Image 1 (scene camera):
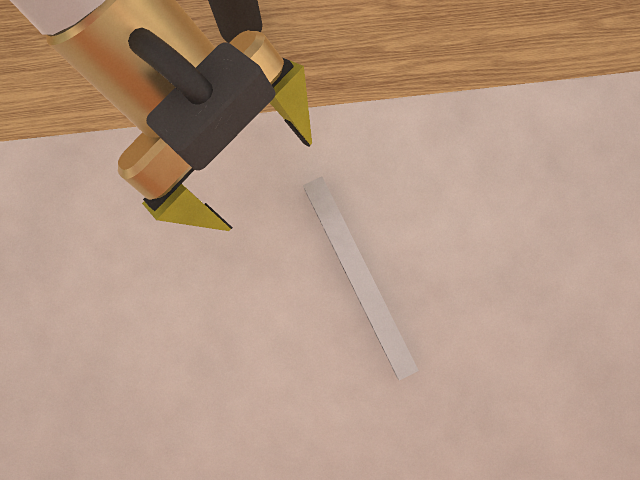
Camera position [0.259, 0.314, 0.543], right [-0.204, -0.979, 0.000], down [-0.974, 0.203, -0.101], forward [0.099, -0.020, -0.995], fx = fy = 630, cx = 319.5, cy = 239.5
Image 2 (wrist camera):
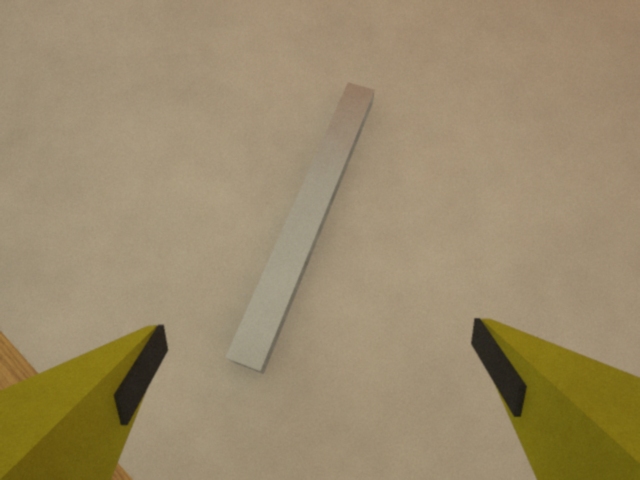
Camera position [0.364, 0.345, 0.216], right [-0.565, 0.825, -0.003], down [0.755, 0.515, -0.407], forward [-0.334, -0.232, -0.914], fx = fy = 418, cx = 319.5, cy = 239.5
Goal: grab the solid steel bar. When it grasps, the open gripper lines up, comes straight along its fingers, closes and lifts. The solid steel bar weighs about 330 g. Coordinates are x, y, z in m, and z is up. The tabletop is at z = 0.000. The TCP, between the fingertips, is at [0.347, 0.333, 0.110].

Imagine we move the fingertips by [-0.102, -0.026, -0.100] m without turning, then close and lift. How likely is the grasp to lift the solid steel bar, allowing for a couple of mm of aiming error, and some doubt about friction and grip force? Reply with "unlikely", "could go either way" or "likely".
unlikely

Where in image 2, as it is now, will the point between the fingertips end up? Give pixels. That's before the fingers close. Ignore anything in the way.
[384, 194]

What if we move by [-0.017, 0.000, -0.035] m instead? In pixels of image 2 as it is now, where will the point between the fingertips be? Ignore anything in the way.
[347, 314]

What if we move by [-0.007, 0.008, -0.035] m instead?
[353, 350]
